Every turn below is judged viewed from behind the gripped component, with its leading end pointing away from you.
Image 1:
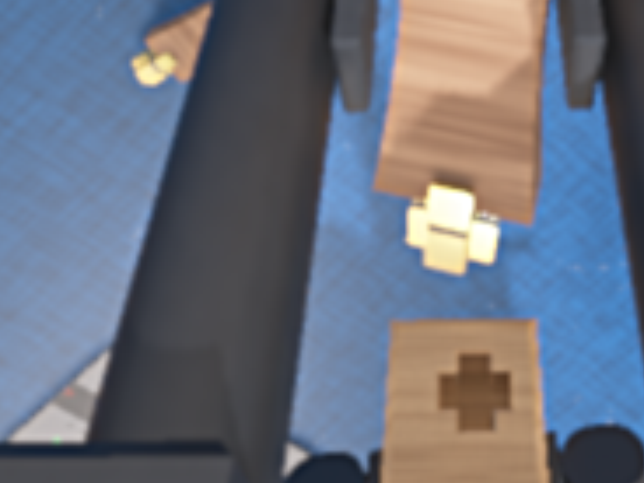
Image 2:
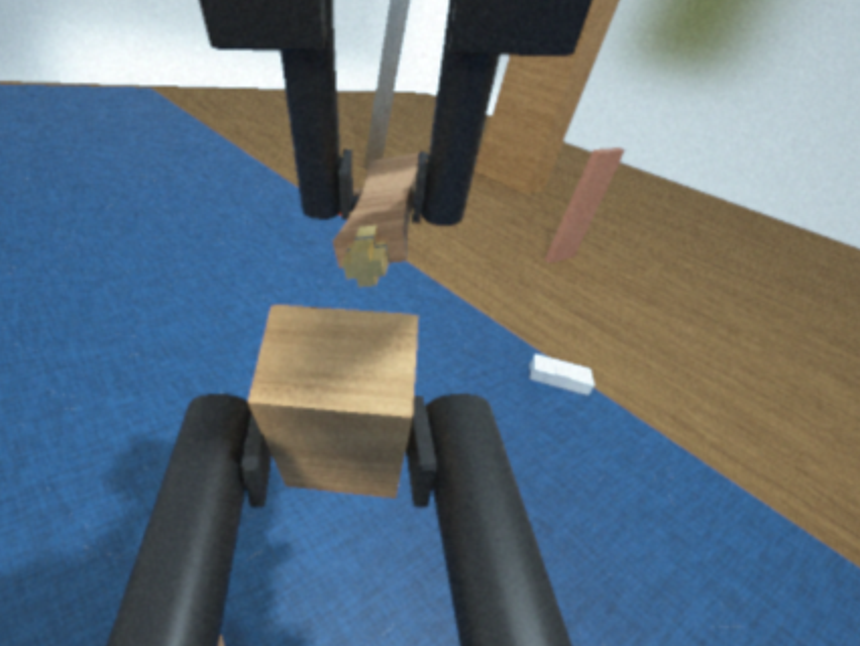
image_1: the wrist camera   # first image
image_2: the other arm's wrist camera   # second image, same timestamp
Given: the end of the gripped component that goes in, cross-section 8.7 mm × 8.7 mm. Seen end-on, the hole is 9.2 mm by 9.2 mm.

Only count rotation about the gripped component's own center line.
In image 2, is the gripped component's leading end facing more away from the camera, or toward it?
Toward

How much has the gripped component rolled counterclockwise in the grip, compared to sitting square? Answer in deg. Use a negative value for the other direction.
-13
